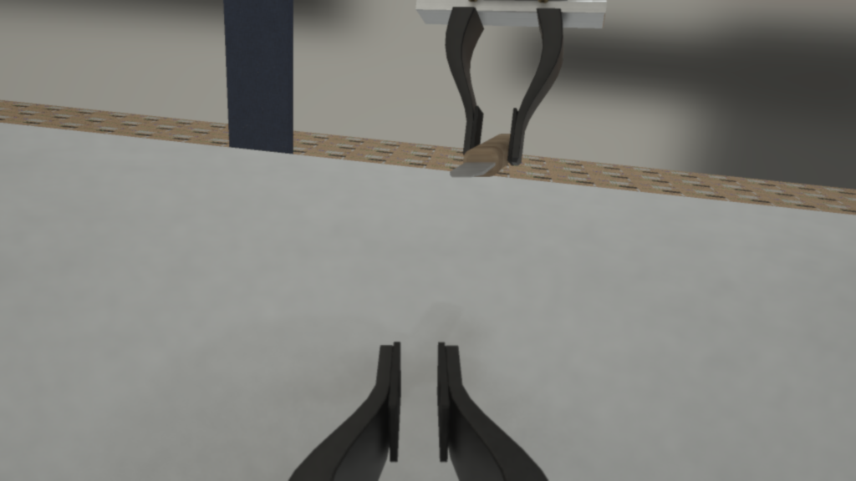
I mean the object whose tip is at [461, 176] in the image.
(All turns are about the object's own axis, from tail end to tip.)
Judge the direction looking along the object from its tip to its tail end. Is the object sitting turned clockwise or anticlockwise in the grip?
anticlockwise
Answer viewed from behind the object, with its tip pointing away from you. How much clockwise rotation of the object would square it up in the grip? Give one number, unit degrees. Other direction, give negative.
-6
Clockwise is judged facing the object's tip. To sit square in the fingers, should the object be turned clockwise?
yes
